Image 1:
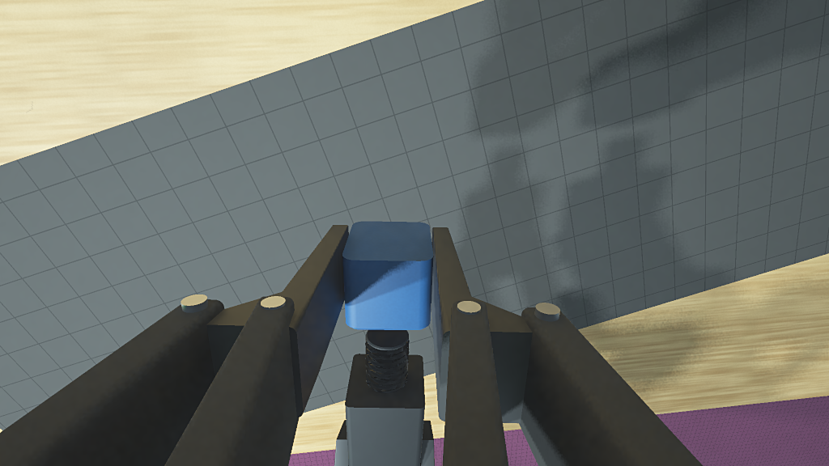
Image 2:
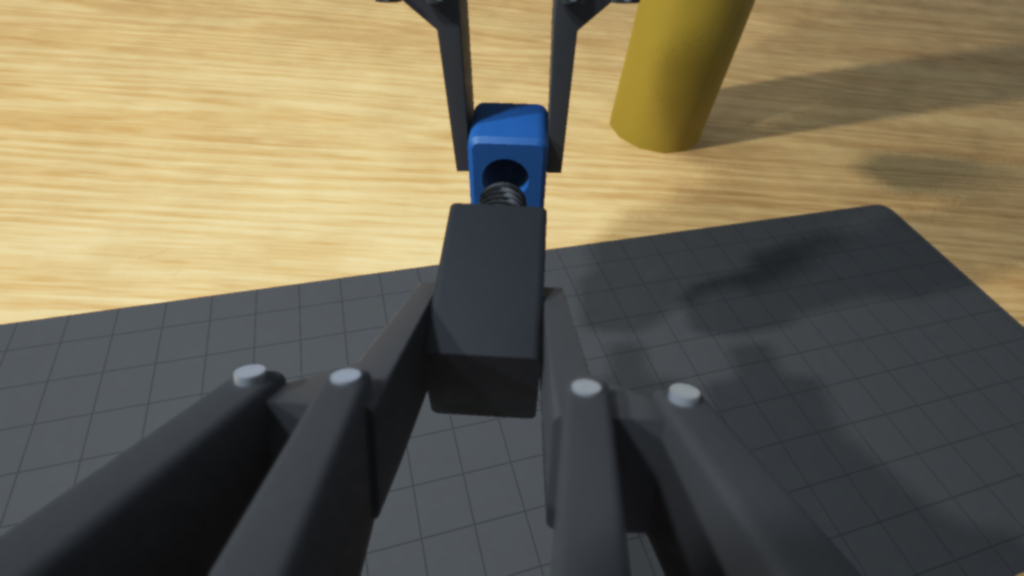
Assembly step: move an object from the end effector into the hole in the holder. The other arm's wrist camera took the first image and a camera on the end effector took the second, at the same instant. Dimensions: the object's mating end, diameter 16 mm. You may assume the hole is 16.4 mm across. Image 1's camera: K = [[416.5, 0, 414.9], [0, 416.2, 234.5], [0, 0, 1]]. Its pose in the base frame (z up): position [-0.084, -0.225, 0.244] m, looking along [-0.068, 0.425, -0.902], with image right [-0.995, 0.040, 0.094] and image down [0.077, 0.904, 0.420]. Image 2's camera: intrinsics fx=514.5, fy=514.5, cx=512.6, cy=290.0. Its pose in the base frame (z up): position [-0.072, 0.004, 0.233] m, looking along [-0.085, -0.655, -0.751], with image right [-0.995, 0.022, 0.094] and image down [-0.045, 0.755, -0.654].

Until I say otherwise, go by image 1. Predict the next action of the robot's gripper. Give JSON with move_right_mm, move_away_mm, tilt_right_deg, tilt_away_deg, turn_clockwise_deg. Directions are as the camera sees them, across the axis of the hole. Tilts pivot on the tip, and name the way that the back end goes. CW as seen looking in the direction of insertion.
{"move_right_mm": 0.1, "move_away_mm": -0.2, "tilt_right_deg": 1, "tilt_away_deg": -1, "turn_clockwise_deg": 0}
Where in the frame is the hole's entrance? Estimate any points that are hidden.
(387, 306)
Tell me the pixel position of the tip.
(387, 334)
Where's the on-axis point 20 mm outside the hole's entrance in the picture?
(387, 353)
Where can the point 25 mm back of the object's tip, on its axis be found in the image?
(386, 388)
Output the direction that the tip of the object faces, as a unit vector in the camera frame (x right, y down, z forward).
[0.04, -0.92, -0.40]
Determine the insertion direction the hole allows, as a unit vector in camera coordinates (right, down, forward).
[0.02, -0.92, -0.38]
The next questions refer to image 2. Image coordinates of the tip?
(503, 200)
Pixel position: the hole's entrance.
(505, 179)
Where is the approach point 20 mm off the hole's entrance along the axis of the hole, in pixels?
(502, 215)
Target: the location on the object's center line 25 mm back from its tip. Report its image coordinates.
(497, 252)
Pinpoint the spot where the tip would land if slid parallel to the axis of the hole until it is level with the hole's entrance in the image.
(505, 180)
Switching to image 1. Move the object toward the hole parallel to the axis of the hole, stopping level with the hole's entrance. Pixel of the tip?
(387, 305)
